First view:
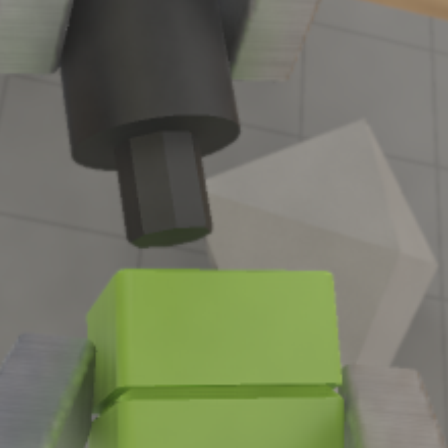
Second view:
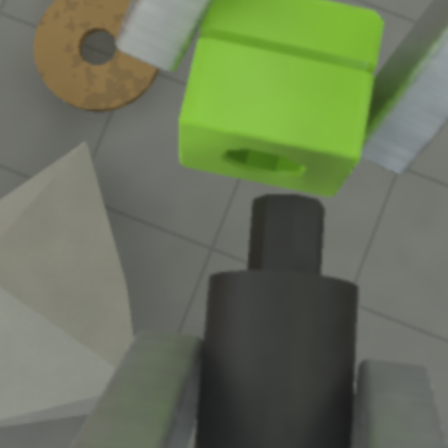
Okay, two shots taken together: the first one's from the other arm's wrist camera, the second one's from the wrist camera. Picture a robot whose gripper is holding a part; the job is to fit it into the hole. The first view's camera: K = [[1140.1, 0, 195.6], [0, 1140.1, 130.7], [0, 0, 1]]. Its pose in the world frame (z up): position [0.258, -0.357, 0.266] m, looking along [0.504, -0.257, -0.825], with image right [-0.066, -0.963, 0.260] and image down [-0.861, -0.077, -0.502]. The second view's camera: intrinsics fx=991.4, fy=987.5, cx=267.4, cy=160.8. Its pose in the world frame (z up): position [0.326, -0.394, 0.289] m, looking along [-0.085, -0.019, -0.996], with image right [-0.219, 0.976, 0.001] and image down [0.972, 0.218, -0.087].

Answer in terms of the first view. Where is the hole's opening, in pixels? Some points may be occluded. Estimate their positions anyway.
(203, 293)
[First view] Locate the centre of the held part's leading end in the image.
(170, 237)
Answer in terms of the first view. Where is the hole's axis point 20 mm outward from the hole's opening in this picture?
(196, 147)
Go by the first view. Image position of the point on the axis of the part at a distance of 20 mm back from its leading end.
(148, 90)
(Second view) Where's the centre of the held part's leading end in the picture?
(288, 201)
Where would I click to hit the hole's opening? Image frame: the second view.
(262, 163)
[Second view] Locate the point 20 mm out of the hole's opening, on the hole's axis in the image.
(237, 288)
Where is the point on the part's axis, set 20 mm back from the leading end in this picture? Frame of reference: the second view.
(280, 335)
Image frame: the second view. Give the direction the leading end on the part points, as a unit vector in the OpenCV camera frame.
[0.07, -0.96, 0.27]
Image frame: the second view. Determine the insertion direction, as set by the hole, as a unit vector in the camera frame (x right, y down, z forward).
[0.19, -0.95, 0.26]
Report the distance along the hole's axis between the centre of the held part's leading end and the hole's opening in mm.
6.1 mm
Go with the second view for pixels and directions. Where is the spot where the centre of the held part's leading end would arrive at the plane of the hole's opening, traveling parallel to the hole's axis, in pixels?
(296, 163)
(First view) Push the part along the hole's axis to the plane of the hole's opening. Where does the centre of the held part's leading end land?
(172, 285)
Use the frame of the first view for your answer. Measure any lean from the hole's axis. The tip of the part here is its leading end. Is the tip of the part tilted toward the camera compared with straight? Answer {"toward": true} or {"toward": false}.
{"toward": false}
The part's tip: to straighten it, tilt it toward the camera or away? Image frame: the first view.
Toward, by 2.8°.
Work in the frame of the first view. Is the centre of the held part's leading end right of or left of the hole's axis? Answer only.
left
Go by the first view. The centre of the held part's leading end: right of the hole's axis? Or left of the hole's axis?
left
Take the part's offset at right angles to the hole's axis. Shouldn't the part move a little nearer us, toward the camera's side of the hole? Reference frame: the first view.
No
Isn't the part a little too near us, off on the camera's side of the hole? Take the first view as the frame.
Yes
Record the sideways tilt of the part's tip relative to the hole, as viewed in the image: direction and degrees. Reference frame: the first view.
Right, 6.5°
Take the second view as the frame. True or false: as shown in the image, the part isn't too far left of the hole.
True
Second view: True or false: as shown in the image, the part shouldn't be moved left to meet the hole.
False
